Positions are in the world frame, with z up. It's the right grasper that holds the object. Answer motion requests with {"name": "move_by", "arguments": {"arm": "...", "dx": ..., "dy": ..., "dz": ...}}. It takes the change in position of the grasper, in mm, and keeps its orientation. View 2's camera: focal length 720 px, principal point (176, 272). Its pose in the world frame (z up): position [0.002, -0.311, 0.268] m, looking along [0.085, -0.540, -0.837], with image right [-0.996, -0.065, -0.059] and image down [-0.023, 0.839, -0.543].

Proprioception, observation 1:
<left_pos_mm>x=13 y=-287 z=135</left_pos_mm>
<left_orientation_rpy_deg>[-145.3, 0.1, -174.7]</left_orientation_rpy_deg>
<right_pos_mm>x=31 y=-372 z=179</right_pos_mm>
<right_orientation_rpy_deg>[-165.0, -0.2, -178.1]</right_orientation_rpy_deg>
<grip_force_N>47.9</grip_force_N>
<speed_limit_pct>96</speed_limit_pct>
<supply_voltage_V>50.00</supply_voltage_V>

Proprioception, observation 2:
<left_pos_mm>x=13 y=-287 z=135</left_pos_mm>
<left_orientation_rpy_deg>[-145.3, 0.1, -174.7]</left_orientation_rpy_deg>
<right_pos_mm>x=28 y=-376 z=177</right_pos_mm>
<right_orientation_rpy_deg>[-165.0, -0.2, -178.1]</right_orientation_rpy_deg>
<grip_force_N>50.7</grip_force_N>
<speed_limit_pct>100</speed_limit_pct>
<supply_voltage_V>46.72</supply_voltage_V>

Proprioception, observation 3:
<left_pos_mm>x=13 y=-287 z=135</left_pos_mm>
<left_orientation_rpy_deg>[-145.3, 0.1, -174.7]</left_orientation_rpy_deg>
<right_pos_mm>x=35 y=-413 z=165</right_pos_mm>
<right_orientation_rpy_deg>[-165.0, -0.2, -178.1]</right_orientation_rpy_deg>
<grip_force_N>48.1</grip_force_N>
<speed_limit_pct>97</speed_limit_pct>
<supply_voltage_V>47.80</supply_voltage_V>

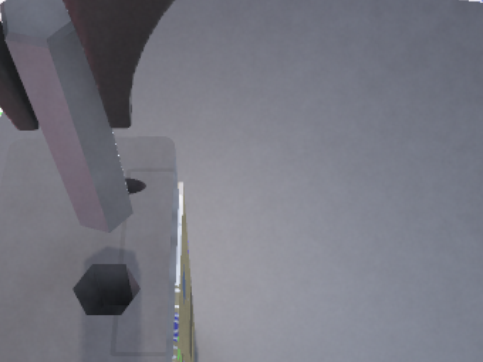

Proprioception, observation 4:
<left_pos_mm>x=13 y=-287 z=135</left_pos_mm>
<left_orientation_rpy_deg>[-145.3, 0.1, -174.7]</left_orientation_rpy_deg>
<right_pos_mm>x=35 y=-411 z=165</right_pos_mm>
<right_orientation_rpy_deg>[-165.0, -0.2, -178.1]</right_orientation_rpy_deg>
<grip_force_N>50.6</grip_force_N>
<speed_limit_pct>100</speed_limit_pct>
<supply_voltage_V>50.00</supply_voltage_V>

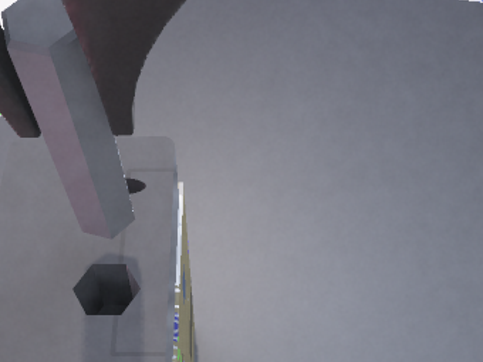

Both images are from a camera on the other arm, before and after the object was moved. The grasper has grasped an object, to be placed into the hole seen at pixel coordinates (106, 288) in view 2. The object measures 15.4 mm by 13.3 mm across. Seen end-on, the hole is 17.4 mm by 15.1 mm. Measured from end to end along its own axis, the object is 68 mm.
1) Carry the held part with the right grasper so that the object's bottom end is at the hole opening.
{"name": "move_by", "arguments": {"arm": "right", "dx": 0, "dy": 14, "dz": -12}}

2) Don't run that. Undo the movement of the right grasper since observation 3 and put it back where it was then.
{"name": "move_by", "arguments": {"arm": "right", "dx": 0, "dy": -2, "dz": 0}}
